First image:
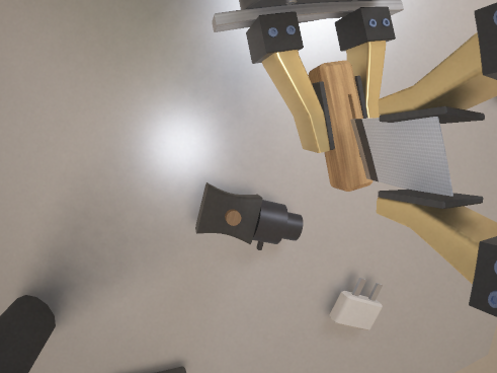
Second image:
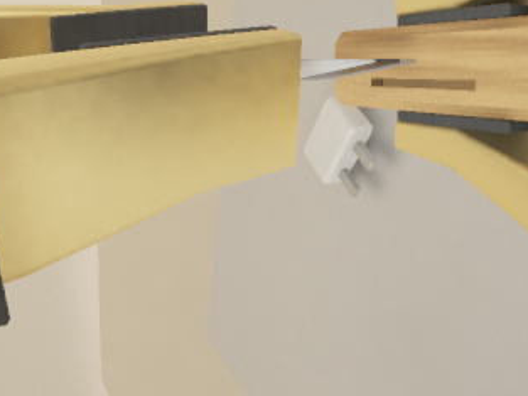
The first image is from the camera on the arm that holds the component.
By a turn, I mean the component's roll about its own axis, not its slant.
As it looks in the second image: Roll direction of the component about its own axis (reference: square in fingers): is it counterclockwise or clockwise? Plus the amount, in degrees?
Counterclockwise, 21 degrees

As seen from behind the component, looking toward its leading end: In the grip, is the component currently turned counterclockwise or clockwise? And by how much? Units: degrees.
Counterclockwise, 21 degrees

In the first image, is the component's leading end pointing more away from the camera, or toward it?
Away

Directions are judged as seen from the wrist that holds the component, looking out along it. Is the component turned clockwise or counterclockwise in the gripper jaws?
Counterclockwise
